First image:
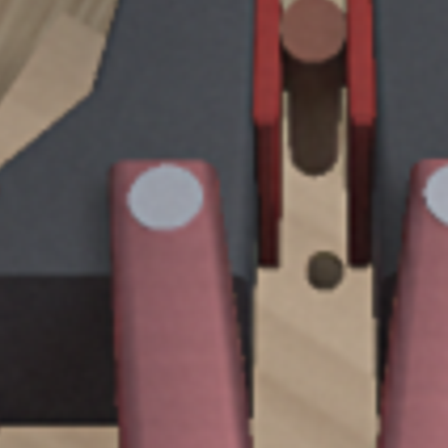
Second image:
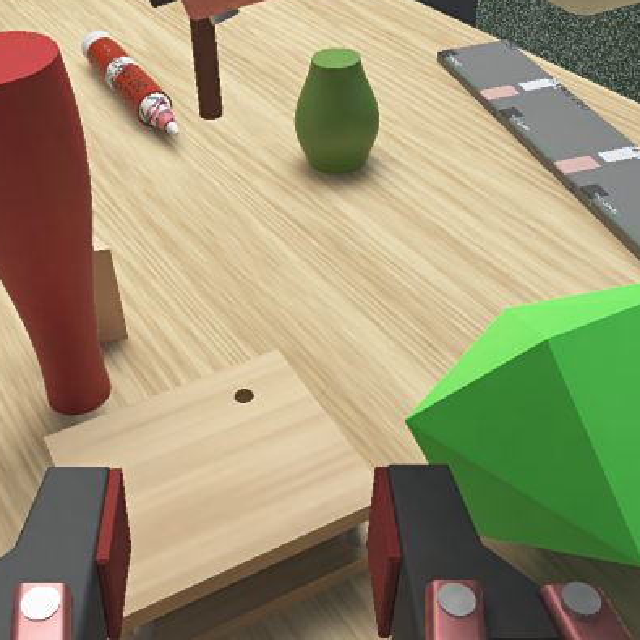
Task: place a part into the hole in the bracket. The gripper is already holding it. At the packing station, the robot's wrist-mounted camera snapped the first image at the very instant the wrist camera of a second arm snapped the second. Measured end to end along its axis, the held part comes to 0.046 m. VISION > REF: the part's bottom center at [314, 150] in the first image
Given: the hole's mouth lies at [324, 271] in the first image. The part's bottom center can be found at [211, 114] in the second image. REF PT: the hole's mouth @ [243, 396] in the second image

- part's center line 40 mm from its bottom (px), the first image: [313, 47]
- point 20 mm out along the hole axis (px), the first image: [329, 245]
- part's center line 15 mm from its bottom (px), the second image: [204, 44]
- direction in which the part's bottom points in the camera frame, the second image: [0.06, 0.77, 0.64]
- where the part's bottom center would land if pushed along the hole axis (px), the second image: [242, 406]
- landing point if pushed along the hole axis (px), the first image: [299, 286]
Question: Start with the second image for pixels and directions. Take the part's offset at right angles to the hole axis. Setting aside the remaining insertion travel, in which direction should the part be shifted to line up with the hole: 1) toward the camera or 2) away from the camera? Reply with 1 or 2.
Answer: 2
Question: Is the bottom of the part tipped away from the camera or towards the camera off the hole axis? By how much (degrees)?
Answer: away, 2.1 degrees
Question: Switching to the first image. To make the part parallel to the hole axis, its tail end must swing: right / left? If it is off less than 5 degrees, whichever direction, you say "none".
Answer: none
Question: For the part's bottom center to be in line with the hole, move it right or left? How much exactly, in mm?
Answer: right, 3.4 mm
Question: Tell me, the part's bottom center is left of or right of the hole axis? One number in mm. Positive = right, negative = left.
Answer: -3.4
